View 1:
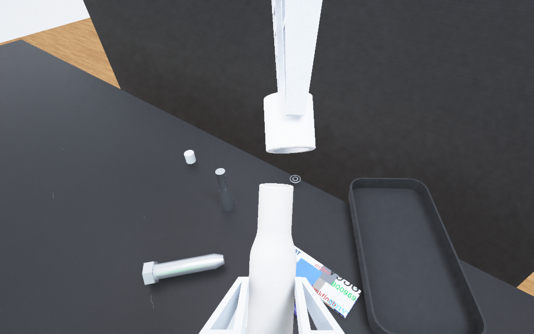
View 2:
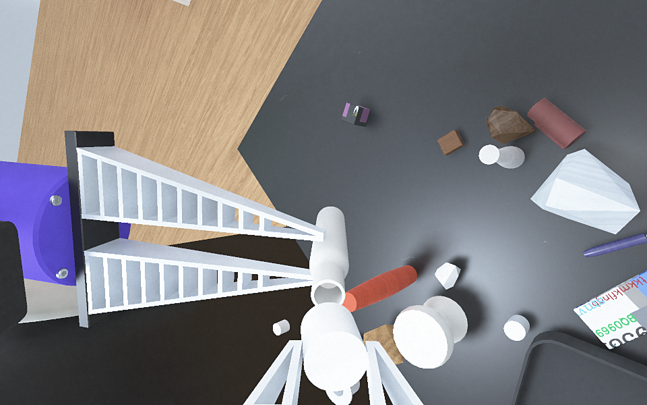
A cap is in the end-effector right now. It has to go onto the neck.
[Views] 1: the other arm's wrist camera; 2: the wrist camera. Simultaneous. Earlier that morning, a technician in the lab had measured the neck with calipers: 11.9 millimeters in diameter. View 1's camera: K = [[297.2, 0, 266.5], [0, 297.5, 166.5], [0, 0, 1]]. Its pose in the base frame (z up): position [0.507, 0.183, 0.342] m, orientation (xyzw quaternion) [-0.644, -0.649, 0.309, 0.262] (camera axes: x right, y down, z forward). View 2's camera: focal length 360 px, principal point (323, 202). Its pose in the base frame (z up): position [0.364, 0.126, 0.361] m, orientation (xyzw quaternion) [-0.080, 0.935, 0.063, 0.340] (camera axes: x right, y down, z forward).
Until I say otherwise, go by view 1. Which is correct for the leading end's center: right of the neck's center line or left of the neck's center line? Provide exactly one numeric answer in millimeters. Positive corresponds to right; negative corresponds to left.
4.4
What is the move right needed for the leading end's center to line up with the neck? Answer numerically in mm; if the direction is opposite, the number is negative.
-4.4
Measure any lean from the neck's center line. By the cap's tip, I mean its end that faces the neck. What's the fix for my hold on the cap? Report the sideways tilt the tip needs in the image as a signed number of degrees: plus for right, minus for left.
-6°
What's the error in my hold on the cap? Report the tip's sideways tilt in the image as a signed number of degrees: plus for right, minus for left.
6°
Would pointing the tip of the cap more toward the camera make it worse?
Yes
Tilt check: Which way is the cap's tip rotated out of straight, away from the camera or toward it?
The tip is rotated 7° toward the camera.
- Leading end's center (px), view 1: (290, 150)
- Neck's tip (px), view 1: (276, 185)
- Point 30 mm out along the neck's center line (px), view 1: (280, 98)
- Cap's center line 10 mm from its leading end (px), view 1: (289, 122)
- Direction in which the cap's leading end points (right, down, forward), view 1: [0.05, 1.00, -0.07]
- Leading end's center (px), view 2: (328, 327)
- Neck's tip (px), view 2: (328, 295)
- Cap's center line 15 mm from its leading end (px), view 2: (334, 354)
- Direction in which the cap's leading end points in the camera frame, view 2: [-0.11, -0.15, 0.98]
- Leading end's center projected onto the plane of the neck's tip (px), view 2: (328, 307)
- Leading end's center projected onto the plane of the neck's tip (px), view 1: (289, 185)
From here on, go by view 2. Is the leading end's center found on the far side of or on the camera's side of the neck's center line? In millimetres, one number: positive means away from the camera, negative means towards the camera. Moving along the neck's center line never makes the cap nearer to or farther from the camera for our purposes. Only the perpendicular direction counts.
4.5
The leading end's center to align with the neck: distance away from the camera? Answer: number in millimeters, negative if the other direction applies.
-4.5
